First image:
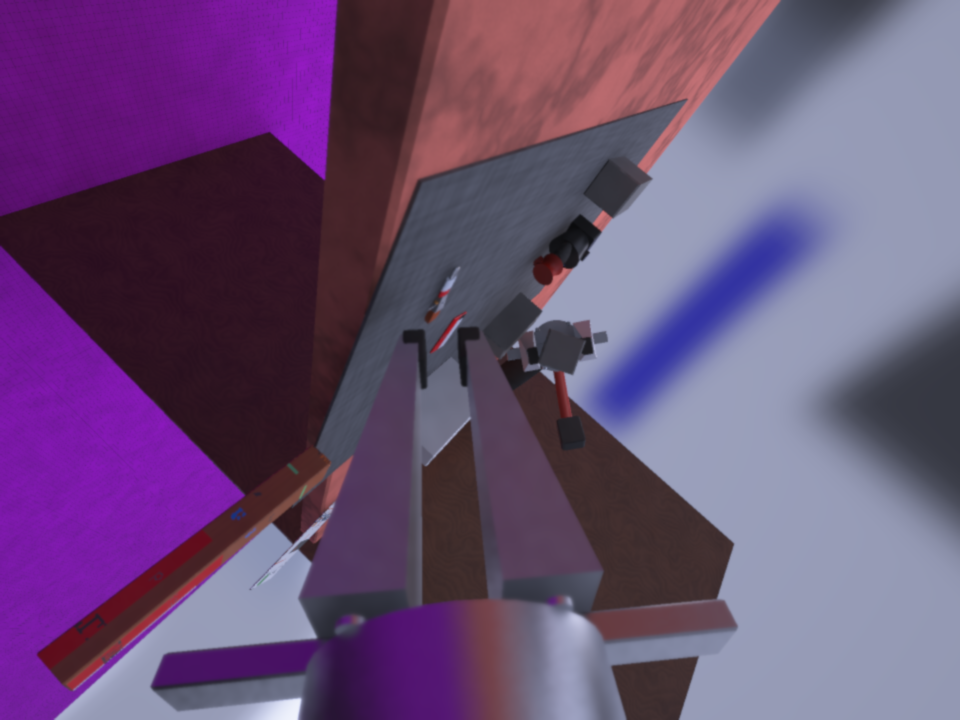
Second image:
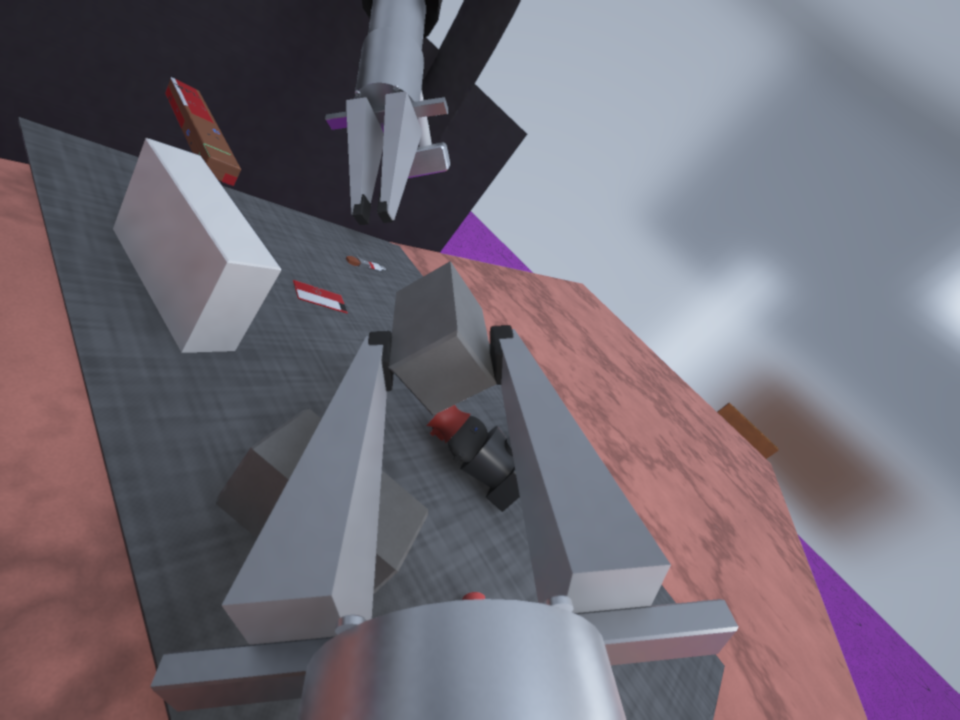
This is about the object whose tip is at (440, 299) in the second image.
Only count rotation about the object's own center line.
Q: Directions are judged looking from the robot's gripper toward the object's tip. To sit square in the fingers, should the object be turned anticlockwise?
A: no
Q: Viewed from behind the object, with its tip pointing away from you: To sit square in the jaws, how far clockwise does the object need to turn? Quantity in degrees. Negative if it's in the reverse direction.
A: 30
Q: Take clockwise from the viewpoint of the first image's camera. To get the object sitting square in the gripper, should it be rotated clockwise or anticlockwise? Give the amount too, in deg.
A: anticlockwise, 30°
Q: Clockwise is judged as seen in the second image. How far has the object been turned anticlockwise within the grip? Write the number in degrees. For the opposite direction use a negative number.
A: 30
